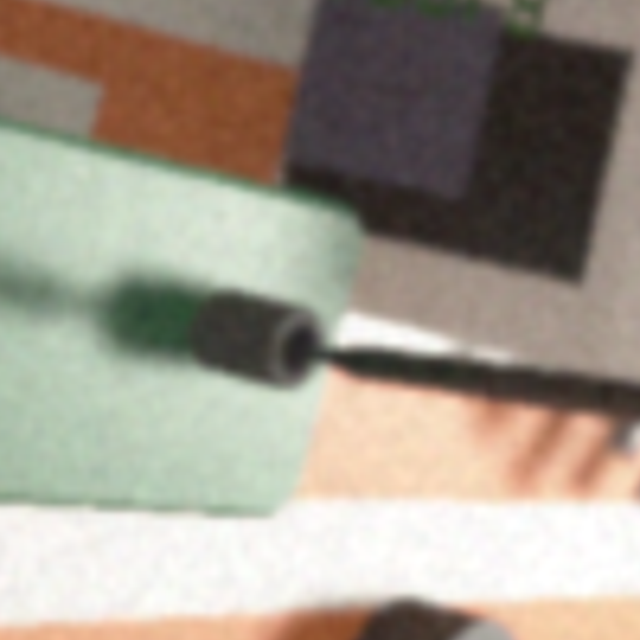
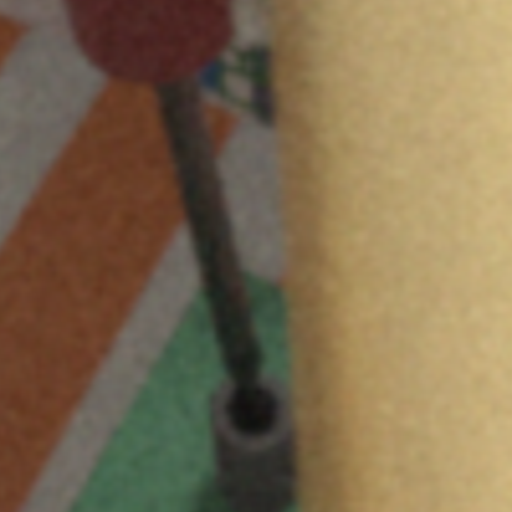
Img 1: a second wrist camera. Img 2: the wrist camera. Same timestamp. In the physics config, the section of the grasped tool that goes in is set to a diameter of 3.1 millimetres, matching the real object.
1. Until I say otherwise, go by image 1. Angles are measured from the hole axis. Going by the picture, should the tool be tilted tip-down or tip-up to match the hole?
tip-up
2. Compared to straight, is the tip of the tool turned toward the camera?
No
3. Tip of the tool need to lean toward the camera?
Yes
